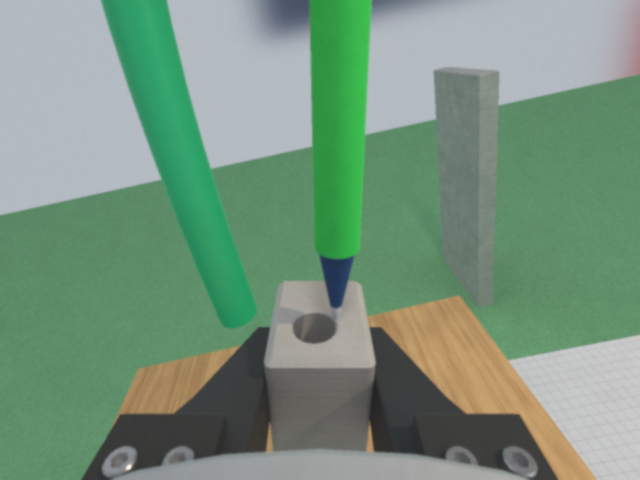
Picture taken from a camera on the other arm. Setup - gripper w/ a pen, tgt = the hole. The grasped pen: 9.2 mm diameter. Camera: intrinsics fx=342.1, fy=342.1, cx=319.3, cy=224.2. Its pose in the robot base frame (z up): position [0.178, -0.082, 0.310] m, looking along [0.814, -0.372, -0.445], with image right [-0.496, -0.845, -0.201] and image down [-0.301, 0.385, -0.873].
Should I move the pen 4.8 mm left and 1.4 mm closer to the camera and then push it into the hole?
Yes. It's already straight, so go ahead.
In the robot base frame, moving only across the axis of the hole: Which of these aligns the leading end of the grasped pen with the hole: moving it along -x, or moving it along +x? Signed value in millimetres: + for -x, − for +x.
-1.3
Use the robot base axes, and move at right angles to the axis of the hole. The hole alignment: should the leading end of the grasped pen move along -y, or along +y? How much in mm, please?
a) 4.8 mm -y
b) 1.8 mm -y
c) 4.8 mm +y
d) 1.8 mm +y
c
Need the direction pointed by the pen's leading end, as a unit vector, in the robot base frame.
[0.09, 0.17, -0.98]
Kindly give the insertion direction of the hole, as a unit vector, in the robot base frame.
[0.08, 0.18, -0.98]
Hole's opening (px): (314, 325)
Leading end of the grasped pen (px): (335, 321)
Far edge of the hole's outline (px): (315, 311)
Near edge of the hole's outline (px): (313, 342)
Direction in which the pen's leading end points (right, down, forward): [0.01, 0.89, 0.45]
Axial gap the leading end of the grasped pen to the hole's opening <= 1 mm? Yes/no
Yes
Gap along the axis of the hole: 0.2 mm
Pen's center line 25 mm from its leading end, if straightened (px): (338, 222)
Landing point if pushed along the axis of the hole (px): (335, 321)
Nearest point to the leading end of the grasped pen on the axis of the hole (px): (314, 325)
